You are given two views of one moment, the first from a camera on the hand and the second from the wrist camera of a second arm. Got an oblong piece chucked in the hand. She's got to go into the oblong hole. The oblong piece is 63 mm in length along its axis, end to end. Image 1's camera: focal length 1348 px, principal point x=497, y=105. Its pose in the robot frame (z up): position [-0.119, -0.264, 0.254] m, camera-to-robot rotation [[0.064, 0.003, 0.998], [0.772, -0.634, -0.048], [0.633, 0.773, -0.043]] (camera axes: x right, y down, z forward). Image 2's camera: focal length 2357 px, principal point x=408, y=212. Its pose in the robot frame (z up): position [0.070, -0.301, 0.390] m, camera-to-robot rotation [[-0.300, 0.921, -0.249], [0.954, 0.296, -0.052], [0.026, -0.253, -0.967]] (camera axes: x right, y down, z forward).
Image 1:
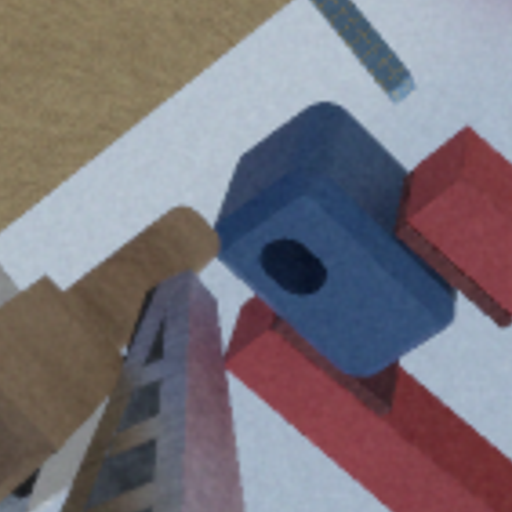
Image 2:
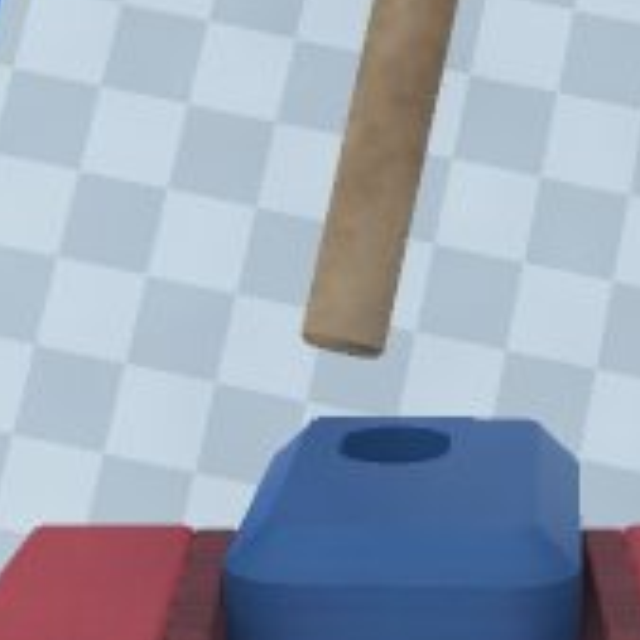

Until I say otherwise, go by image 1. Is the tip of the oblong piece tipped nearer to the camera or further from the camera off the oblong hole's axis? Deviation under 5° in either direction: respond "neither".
further
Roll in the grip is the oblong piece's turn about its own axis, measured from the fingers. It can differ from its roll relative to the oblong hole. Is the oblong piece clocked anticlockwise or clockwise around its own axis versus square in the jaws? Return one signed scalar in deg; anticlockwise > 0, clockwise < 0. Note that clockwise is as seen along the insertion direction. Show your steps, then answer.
Across its tip, its midline runs from x=170, y=213 to x=211, y=256
Square in the fingers, that would run from x=176, y=209 to x=205, y=261
So it's rolled about 15° anticlockwise
=> 15
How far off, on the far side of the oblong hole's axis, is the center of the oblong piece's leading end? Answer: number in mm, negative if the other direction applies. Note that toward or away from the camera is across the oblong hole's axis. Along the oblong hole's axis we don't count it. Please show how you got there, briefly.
Image 1: tip at x=191, y=235, oblong hole at x=293, y=267
Image 2: tip at x=341, y=349, oblong hole at x=395, y=444
Let g be the gap along the axis, d the offset away from image 1's camera, and s the offset to the right in image 1
s ≈ -13.0 mm
In image 1 it looks -0.8 mm out along the axis: 0.6 g + 0.8 d + 0.05 s = -0.8
In image 2 it looks 6.3 mm out along the axis: 0.97 g - 0.11 d - 0.22 s = 6.3
Solving: g = 3.2 mm, d = -2.6 mm
=> -2.6
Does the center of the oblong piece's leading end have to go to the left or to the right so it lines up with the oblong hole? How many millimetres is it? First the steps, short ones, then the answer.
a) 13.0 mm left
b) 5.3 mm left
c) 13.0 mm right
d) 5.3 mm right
Tip at x=191, y=235, oblong hole at x=293, y=267
Gap along the axis ≈ 3.2 mm
Pushed straight in, it lands at x=197, y=220
Its miss has a component of 106.5 px to the left
Scale that way ≈ 8.18 px/mm
Offset = 106.5 / 8.18 = 13.0 mm
=> c
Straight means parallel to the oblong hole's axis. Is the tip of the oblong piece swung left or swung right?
It's swung right.
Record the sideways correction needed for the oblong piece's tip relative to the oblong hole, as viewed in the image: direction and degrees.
Left, 9°
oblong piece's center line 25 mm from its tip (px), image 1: x=121, y=296
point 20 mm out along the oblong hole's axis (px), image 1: x=265, y=373
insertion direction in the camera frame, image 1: [0.03, -0.48, 0.87]
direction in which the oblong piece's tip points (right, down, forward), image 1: [0.06, -0.15, 0.99]
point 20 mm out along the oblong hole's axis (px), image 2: x=394, y=120
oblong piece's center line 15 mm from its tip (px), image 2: x=387, y=132
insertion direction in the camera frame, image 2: [0.00, 0.99, 0.15]
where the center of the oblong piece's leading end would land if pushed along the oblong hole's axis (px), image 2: x=341, y=397
